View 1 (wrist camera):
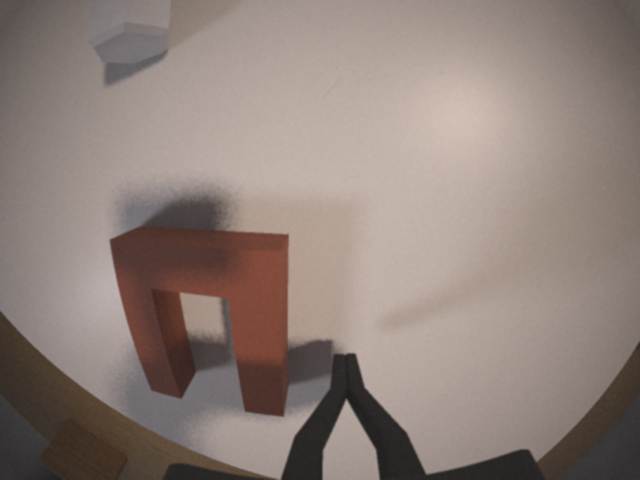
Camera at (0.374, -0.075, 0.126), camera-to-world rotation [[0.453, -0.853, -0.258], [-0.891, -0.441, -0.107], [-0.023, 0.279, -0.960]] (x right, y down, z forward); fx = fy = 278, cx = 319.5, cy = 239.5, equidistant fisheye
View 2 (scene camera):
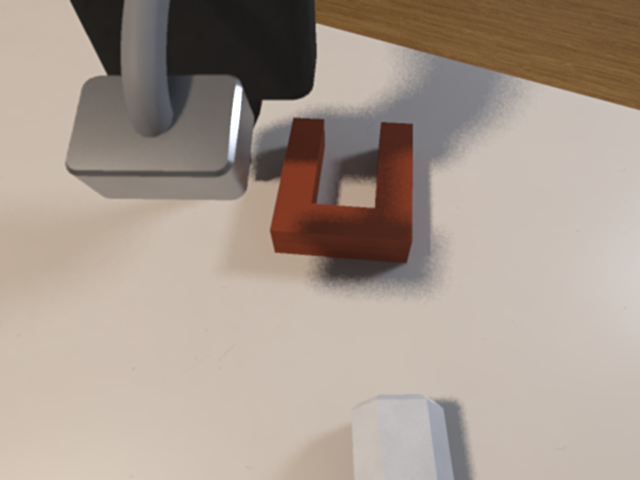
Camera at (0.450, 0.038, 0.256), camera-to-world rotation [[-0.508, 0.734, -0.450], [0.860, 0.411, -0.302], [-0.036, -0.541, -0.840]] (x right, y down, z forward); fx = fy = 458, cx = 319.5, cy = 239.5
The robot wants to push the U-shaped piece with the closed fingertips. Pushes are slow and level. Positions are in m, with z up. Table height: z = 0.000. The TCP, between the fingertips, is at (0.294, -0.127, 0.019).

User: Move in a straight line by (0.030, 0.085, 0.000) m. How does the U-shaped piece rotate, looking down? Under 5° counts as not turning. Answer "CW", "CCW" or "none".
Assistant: CCW
